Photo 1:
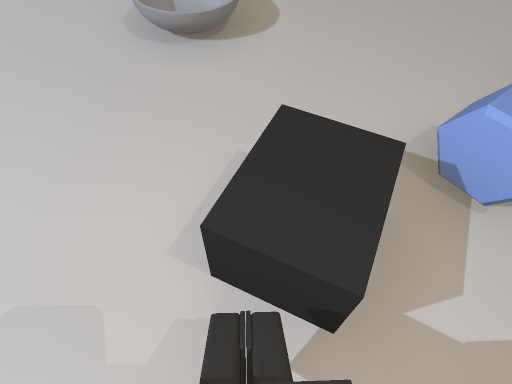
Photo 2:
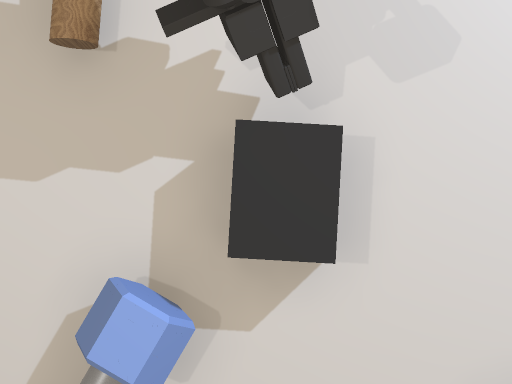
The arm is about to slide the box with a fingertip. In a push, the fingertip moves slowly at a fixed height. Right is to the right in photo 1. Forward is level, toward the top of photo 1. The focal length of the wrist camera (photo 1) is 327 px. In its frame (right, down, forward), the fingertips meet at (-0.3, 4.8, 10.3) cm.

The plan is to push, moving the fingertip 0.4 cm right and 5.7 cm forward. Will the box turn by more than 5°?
Yes
